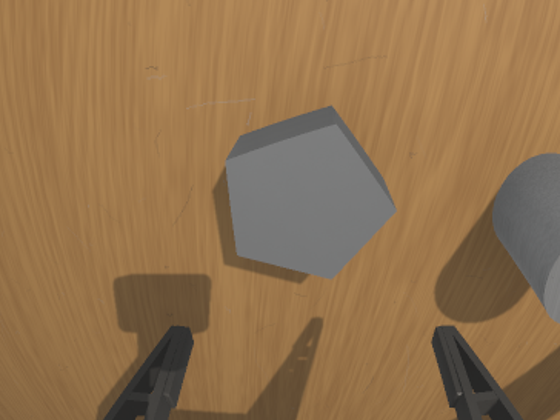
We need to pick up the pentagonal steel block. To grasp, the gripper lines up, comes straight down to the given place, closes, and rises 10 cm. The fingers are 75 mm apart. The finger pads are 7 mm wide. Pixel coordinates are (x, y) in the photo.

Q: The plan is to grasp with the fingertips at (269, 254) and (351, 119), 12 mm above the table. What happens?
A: It's held firmly, and lifts cleanly.
